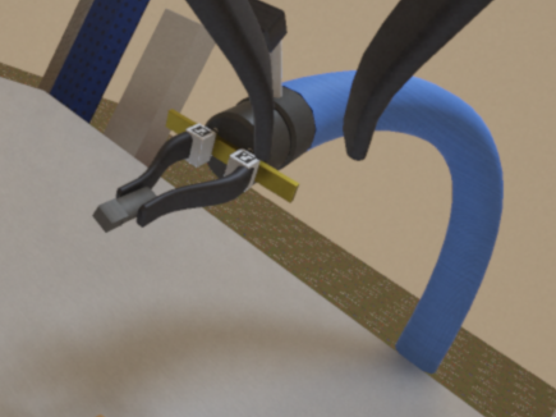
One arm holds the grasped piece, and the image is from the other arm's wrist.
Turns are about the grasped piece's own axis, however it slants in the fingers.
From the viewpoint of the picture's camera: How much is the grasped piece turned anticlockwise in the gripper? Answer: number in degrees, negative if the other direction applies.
-19
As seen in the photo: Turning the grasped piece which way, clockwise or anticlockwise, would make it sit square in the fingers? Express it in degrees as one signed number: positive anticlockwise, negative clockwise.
19
